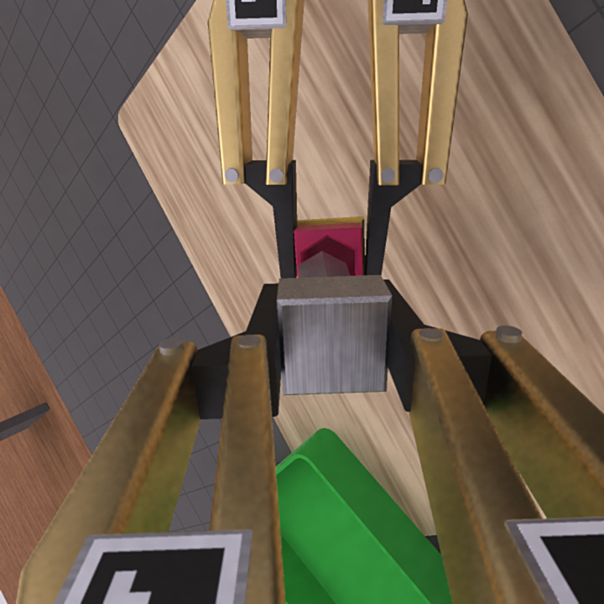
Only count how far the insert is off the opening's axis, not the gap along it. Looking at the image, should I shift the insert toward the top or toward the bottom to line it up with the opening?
Shift it toward the top of the image.
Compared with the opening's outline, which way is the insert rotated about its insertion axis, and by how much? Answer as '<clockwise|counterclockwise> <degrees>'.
clockwise 2
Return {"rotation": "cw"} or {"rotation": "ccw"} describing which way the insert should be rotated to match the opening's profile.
{"rotation": "ccw"}
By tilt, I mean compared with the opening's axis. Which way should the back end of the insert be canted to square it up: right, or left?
It should be canted left.
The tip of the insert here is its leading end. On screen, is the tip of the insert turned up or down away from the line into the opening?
up
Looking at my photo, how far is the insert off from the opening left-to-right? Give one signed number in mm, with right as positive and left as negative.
-2 mm
